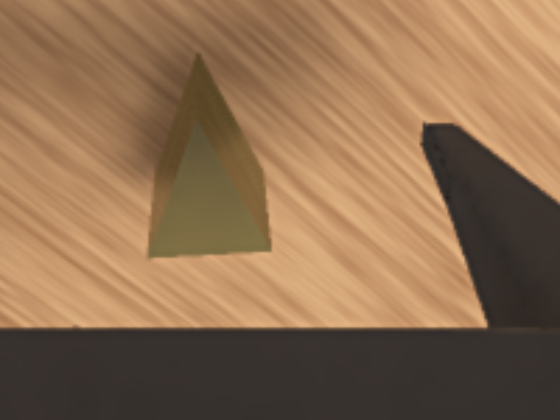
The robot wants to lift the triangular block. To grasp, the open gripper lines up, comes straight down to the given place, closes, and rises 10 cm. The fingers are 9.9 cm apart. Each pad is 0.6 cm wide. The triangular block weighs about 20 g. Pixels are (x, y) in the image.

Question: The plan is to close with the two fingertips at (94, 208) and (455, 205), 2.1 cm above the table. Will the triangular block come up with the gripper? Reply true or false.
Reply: true
